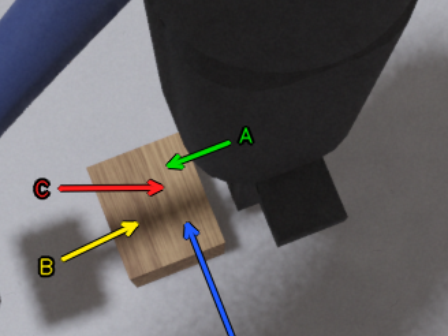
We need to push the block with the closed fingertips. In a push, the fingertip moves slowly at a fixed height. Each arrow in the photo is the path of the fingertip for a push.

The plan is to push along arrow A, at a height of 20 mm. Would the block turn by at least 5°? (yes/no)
yes
